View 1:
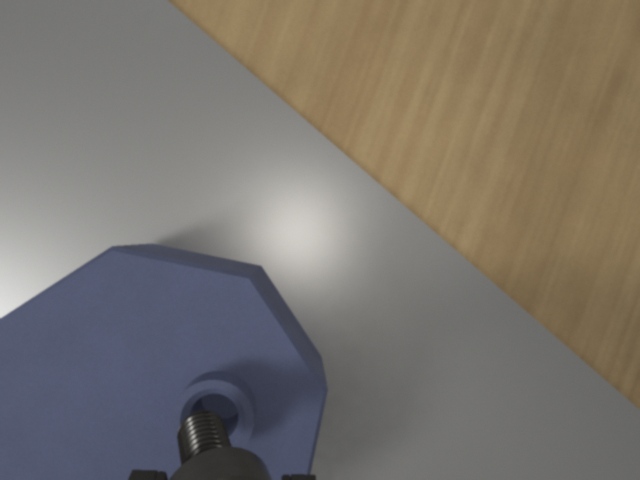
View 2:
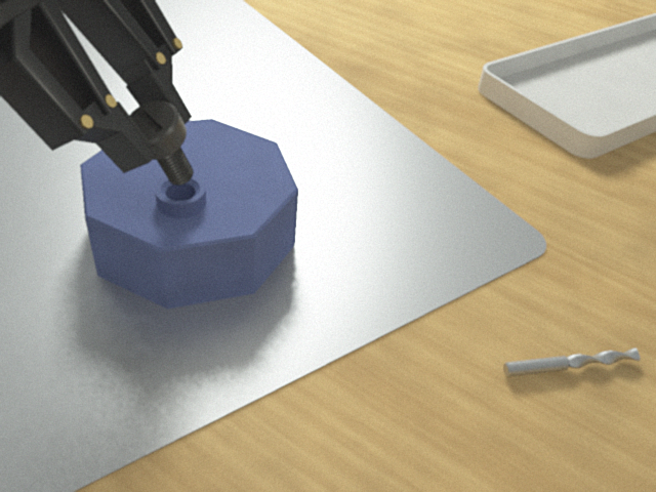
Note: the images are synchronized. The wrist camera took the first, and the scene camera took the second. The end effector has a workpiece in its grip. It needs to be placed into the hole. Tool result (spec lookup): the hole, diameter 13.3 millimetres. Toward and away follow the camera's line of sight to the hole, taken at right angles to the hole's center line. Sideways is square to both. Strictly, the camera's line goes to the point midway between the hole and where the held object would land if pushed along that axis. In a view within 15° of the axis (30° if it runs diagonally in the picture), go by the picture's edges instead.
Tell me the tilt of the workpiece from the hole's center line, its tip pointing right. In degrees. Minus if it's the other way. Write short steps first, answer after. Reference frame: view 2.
Tip at (181, 175)
30 mm back along its center line: (155, 130)
If it were straight, that would be at (176, 116)
The difference has a component of 21.9 px left
At about 2.54 px/mm, that's 21.9 / 2.54 = 8.6 mm
Its tail end leans asin(8.6 / 30) = 17° that way, so its tip points right
=> +17
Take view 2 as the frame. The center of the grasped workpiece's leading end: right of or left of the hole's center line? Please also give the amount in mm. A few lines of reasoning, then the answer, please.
Tip at (181, 175), hole at (180, 188)
Gap along the axis ≈ 6.1 mm
Pushed straight in, it lands at (182, 186)
Its miss has a component of 2.1 px right
Scale that way ≈ 2.3 px/mm
Offset = 2.1 / 2.3 = 0.9 mm
=> Right, 0.9 mm
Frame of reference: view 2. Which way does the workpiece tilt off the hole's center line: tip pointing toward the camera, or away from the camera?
Away
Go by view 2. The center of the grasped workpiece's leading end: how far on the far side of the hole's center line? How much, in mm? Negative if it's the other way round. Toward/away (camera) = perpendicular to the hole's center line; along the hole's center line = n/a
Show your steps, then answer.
View 2: tip at (181, 175), hole at (180, 188)
View 1: tip at (200, 430), hole at (212, 420)
Let g be the gap along the axis, d the offset away from view 2's camera, and s the offset to the right in view 2
s ≈ 0.9 mm
In view 2 it looks 5.8 mm out along the axis: 0.79 g + 0.61 d = 5.8
In view 1 it looks -1.7 mm across the axis (right is positive): -0.62 d - 0.78 s = -1.7
Solving: g = 6.1 mm, d = 1.6 mm
=> +1.6
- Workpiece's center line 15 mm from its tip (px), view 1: (209, 467)
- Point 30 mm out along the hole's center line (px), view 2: (175, 131)
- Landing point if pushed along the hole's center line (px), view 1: (205, 420)
